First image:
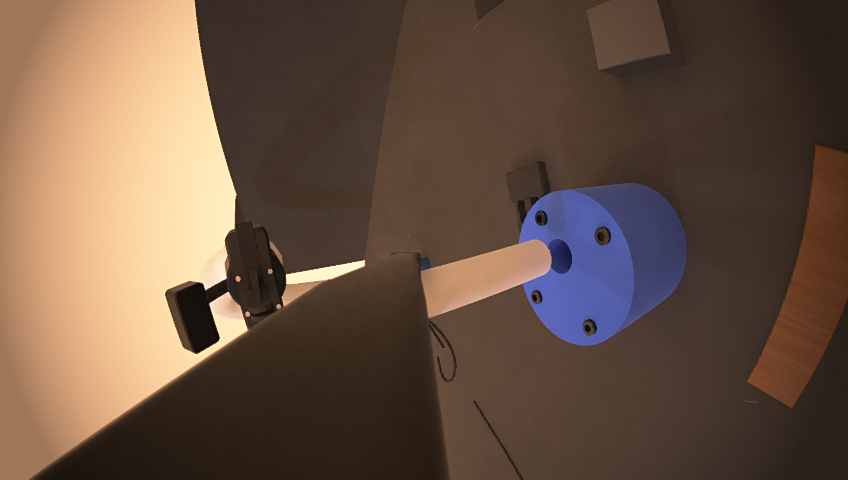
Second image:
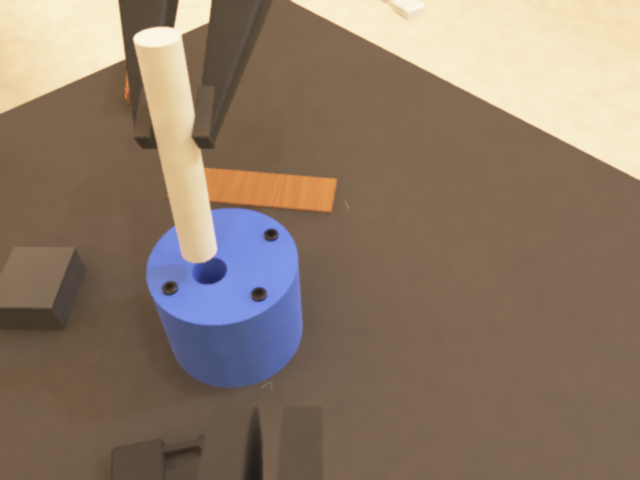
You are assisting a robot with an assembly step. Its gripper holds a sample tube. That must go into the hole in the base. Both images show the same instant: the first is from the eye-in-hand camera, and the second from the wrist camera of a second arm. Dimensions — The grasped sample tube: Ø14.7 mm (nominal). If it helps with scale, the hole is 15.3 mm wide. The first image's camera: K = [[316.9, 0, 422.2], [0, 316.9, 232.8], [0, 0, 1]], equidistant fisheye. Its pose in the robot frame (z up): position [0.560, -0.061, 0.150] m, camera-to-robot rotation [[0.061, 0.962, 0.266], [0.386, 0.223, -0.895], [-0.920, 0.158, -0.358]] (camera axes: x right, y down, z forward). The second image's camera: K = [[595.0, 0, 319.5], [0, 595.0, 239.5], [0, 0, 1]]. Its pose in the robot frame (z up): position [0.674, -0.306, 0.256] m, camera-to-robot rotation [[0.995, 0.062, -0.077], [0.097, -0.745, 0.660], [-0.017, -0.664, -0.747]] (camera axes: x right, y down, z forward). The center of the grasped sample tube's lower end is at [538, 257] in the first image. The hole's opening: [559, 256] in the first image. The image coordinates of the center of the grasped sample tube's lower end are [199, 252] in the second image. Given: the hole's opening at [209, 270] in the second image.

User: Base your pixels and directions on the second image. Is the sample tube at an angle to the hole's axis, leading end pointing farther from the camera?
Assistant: No
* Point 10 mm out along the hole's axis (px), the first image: [542, 261]
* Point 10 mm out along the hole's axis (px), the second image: [205, 256]
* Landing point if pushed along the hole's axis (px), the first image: [559, 251]
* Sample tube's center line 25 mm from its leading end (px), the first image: [492, 272]
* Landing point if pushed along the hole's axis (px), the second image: [204, 270]
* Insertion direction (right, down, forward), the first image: [0.92, -0.16, 0.36]
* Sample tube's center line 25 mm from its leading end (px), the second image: [190, 206]
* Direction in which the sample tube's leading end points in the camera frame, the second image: [0.01, 0.74, 0.67]
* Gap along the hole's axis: 12.2 mm

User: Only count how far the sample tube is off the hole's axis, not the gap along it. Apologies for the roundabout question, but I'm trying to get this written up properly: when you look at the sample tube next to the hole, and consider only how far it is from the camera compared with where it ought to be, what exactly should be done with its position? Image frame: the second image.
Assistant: Move it closer to the camera
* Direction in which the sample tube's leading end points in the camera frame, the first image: [0.87, -0.18, 0.45]

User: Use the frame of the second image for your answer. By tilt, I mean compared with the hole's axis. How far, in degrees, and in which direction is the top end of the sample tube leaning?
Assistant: 2.5° to the right

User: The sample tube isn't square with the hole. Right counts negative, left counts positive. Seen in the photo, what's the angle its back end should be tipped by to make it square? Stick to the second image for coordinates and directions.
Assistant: 2.5°
